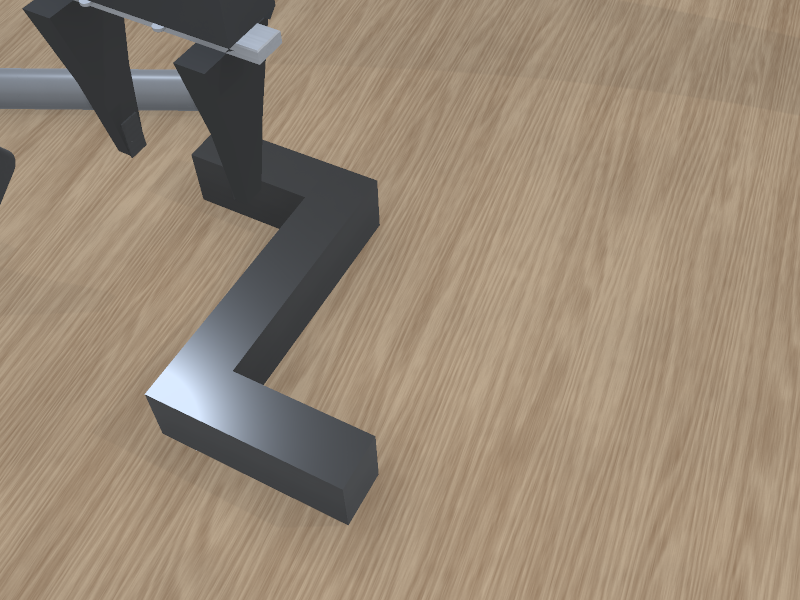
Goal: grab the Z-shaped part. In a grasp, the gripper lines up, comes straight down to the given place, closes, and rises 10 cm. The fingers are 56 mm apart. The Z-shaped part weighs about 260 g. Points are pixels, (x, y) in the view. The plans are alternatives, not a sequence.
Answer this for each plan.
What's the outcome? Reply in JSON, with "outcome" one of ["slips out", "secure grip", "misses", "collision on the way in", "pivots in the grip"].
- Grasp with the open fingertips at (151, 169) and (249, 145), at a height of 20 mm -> {"outcome": "slips out"}
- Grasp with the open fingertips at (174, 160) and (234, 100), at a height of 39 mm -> {"outcome": "misses"}
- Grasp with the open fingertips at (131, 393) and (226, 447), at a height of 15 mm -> {"outcome": "collision on the way in"}
